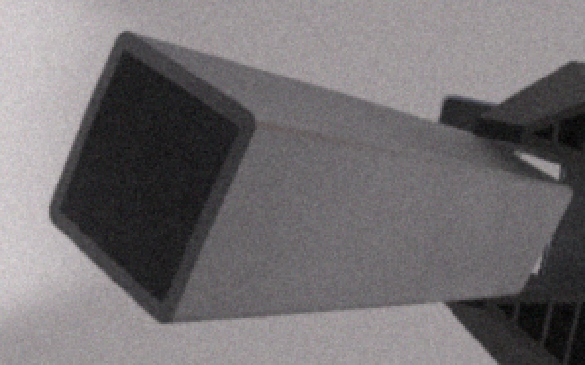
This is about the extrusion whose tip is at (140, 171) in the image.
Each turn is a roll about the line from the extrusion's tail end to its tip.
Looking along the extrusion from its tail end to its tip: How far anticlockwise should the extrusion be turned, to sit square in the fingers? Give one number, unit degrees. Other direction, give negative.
-17
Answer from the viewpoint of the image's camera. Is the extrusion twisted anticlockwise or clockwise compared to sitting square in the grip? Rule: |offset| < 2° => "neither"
clockwise
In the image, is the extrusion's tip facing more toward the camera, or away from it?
toward
